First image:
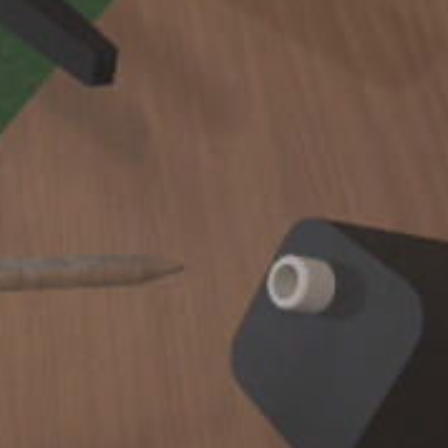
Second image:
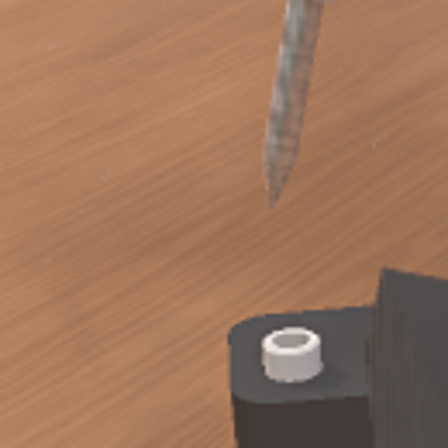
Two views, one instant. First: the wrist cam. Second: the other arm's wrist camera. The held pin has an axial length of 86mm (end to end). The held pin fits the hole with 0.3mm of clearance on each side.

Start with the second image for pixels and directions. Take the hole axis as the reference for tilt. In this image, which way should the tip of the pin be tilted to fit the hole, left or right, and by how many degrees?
Right, 14 degrees
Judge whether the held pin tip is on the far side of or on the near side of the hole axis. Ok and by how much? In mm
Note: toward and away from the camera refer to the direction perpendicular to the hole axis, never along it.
4.1 mm to the far side
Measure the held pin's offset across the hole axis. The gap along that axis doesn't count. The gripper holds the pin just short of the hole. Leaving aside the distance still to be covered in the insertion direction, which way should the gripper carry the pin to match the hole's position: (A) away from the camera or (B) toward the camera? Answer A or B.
B
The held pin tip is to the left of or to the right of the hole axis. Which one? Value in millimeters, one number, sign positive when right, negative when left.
-1.4
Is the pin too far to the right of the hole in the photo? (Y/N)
N
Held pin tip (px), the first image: [184, 267]
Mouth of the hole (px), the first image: [285, 281]
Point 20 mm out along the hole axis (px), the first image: [164, 260]
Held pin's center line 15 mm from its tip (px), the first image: [84, 271]
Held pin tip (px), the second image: [271, 207]
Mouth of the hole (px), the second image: [291, 339]
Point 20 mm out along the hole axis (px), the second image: [280, 211]
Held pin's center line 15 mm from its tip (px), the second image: [288, 105]
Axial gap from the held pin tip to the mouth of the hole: 19.3 mm
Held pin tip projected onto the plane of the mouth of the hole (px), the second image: [281, 329]
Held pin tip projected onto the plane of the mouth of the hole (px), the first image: [304, 288]
